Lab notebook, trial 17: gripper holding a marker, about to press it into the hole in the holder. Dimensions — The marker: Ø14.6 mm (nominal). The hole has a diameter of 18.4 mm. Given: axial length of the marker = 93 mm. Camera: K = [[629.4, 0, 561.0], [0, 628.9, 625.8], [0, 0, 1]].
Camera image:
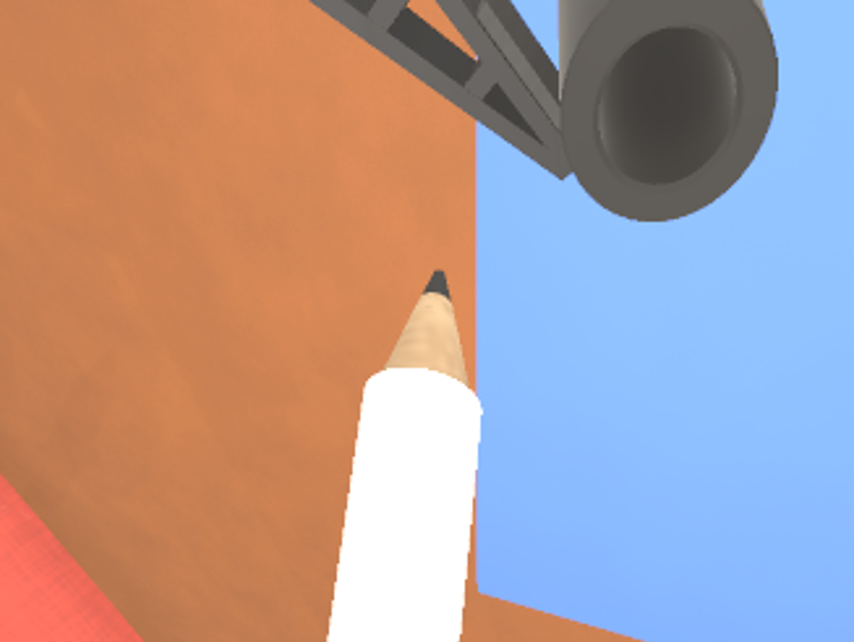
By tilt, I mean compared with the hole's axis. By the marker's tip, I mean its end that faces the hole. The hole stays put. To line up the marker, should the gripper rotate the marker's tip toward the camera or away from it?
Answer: Rotate the tip 11° away from the camera.
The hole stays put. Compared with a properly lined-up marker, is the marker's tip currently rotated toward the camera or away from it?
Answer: The tip is rotated 11° toward the camera.
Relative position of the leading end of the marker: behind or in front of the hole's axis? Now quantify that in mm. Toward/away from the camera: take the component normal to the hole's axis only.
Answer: Behind, 8.2 mm
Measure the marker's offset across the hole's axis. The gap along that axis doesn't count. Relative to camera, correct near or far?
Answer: Near
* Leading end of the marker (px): (439, 273)
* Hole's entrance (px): (666, 116)
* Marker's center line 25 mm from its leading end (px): (419, 441)
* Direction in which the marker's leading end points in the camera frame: [0.05, -0.97, 0.24]
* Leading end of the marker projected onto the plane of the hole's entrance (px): (448, 183)
